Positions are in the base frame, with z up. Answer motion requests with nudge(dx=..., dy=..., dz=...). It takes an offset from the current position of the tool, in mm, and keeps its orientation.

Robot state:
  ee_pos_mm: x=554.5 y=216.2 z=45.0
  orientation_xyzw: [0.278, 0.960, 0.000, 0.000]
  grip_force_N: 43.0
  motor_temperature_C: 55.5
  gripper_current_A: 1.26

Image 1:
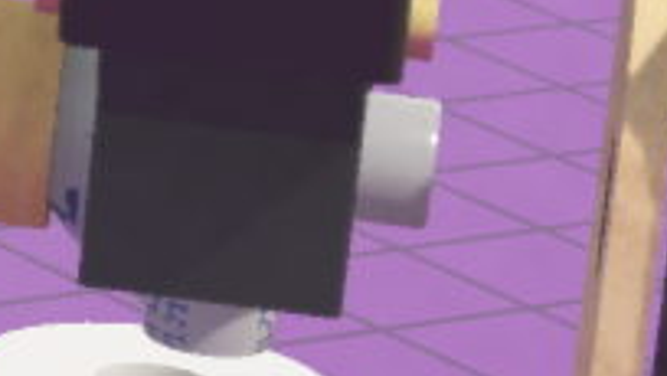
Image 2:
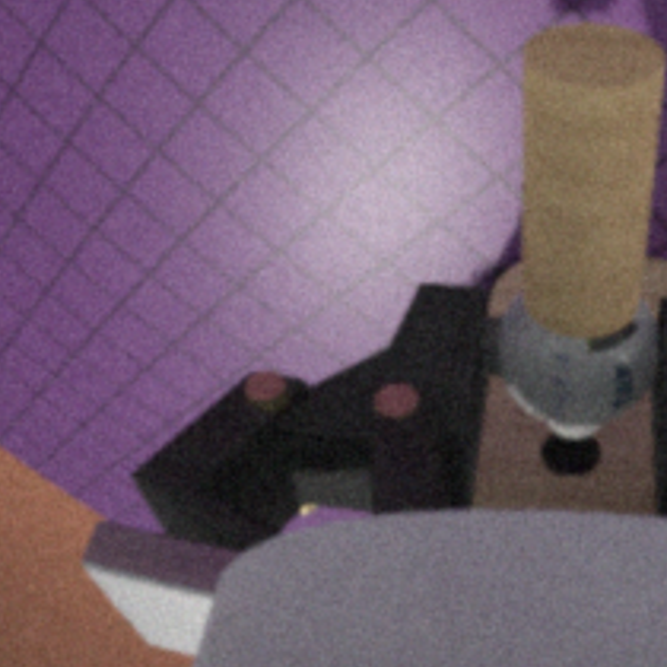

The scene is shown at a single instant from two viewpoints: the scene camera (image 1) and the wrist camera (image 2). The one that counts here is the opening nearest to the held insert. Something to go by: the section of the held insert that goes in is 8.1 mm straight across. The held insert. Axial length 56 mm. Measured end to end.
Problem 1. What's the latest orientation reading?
[0.278, 0.960, 0.000, 0.000]
